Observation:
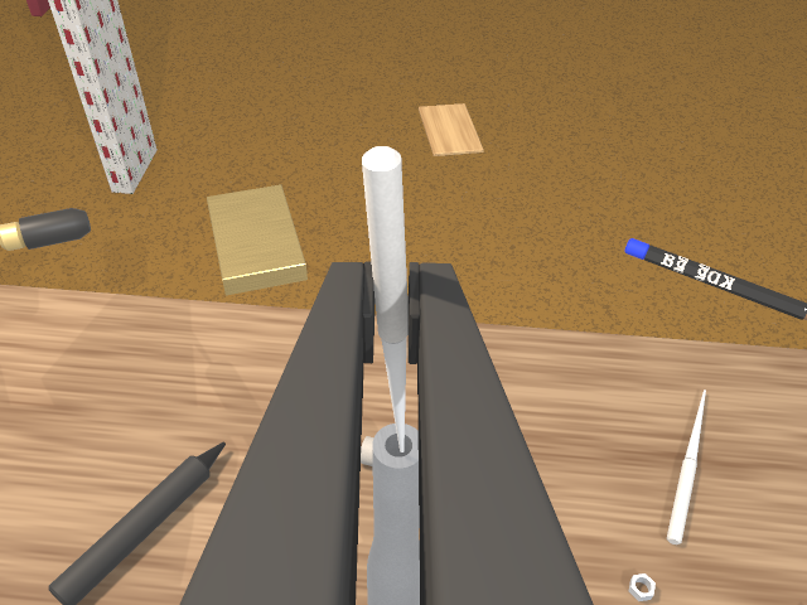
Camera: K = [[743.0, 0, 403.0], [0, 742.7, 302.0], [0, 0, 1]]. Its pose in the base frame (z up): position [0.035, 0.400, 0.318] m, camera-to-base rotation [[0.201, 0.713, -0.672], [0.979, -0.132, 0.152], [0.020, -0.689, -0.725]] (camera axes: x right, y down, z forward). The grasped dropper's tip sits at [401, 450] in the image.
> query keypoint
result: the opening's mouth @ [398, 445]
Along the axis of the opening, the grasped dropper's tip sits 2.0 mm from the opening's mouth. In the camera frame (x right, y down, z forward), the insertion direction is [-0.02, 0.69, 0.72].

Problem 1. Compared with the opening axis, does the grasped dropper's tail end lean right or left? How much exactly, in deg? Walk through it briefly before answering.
Tip at [401, 450]
50 mm back along its center line: [393, 325]
If it were straight, that would be at [406, 319]
The difference has a component of 13.0 px left
At about 4.85 px/mm, that's 13.0 / 4.85 = 2.7 mm
Its tail end leans asin(2.7 / 50) = 3° that way, so its tip points right
Answer: Left, 3°

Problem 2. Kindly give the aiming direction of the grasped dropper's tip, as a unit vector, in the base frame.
[-0.02, 0.06, -1.00]

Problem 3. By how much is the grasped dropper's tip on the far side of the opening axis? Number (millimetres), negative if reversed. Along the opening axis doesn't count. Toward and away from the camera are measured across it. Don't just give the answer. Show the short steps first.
Tip at [401, 450], opening at [398, 445]
Gap along the axis ≈ 2.0 mm
Pushed straight in, it lands at [401, 455]
Its miss has a component of 9.8 px towards the camera
Scale that way ≈ 3.32 px/mm
Offset = 9.8 / 3.32 = 3.0 mm
Answer: -3.0

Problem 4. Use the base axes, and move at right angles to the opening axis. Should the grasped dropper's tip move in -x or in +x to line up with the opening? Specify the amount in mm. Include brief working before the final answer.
Move right ≈ -0.9 mm, along [0.22, 0.97, 0.00]
Move away from the camera ≈ 2.9 mm, along [-0.97, 0.22, 0.00]
x: -0.9 × 0.22 + 2.9 × -0.97 = -3.0 mm
Answer: -x, 3.0 mm

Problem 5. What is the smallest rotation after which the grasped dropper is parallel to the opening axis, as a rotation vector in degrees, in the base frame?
[-3, -1, 0]

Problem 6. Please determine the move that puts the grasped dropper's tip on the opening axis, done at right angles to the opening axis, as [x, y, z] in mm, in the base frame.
[-3.1, -0.2, 0.0]

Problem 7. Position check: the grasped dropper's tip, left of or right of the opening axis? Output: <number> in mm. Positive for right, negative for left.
0.9

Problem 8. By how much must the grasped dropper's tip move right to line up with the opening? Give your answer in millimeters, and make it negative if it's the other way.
-0.9

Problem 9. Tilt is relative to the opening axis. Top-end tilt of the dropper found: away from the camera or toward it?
The top end is tilted 2° toward the camera.

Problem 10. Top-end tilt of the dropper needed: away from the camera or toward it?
The top end needs tilting 2° away from the camera.

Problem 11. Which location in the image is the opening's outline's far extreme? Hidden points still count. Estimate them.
[399, 433]

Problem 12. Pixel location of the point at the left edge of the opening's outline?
[384, 444]

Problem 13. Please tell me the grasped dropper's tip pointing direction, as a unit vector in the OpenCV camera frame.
[0.03, 0.67, 0.75]

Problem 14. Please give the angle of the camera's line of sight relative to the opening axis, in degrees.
33°

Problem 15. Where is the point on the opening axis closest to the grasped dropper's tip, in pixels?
[398, 440]

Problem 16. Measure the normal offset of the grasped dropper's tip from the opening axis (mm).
3.1 mm
